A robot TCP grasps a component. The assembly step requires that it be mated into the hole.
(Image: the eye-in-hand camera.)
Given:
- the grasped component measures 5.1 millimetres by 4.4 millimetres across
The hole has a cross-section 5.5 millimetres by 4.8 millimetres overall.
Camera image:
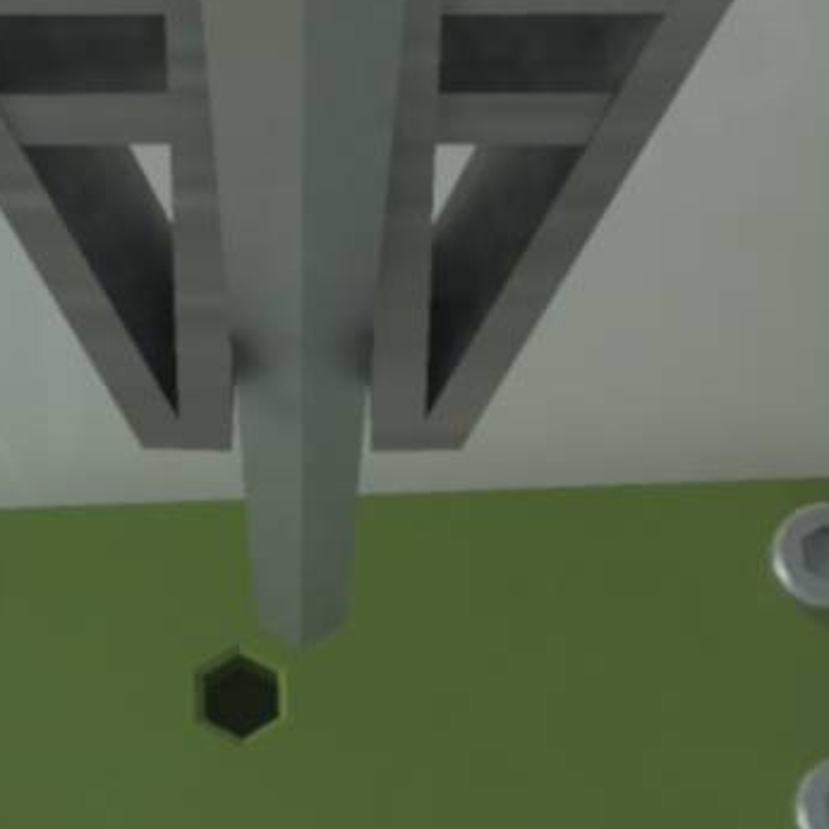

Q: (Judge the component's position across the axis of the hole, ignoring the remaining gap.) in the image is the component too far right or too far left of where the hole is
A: too far right

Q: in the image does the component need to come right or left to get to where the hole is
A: left

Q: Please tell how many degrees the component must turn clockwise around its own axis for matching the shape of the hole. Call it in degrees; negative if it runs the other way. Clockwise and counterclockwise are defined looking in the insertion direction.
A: -3

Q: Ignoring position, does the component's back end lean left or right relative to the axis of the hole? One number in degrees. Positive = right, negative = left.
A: 0

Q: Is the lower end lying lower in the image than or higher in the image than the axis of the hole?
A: Lower

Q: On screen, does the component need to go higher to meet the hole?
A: Yes

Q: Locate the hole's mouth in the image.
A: [241, 694]

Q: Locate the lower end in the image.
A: [301, 600]

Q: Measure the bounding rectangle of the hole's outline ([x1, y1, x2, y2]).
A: [202, 654, 279, 735]

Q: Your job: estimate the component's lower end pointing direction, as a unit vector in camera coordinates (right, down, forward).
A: [0.03, 0.26, 0.97]

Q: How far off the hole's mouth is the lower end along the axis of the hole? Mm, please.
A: Unclear from nearly end-on: probably 30 to 46 mm. A look from the side would settle it.

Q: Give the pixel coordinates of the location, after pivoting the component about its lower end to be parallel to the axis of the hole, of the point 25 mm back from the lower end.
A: [302, 476]

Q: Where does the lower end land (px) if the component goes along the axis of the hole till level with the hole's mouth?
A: [299, 709]
